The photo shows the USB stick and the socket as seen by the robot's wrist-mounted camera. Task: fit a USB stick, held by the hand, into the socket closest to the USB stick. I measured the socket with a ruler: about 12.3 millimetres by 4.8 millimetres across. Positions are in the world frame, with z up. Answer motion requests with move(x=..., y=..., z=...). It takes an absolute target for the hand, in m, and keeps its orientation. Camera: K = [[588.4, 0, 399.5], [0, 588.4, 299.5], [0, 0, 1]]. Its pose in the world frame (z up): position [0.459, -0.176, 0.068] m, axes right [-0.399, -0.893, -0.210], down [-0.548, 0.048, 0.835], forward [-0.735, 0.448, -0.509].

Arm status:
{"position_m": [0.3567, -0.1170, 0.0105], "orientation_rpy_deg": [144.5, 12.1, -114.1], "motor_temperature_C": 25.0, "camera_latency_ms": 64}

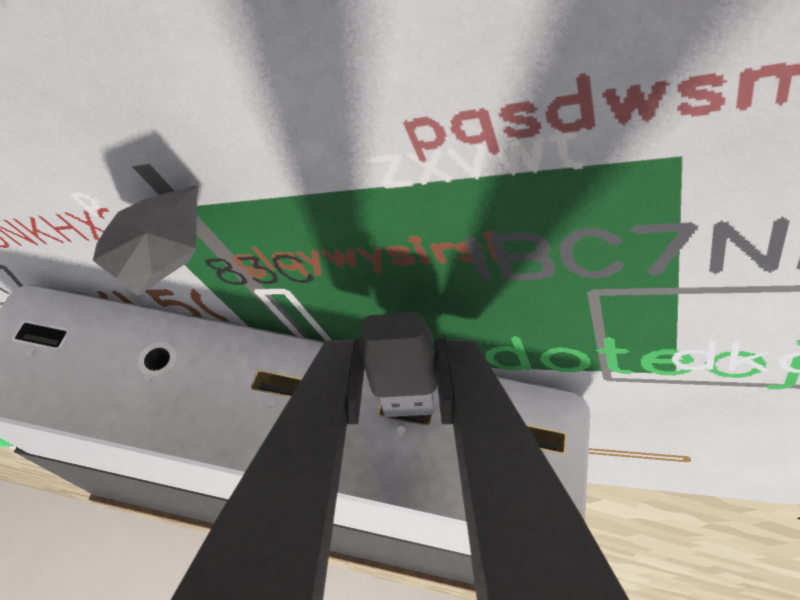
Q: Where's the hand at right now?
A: [0.3567, -0.1170, 0.0105]
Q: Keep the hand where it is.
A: move(x=0.3567, y=-0.1170, z=0.0105)
